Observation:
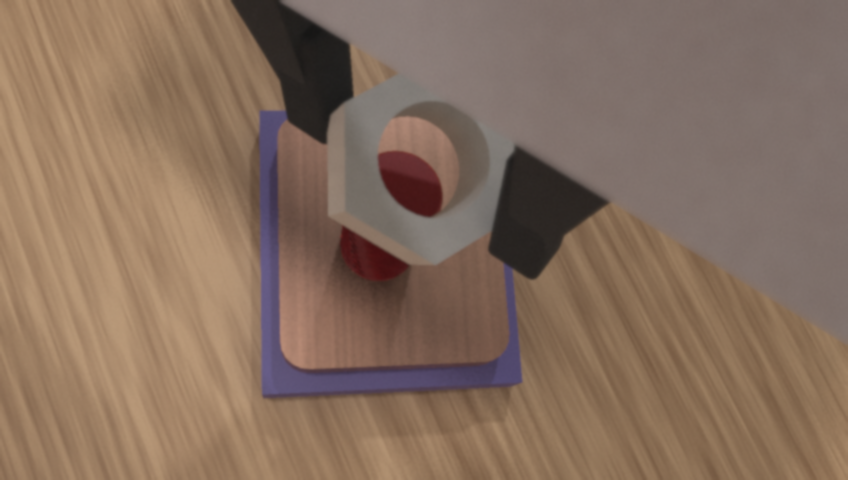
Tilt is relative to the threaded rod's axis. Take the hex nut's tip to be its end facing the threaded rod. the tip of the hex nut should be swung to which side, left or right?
right

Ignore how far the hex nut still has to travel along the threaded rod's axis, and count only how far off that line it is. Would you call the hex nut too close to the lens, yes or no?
No

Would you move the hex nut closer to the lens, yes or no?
Yes

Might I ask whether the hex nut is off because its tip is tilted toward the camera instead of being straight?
No
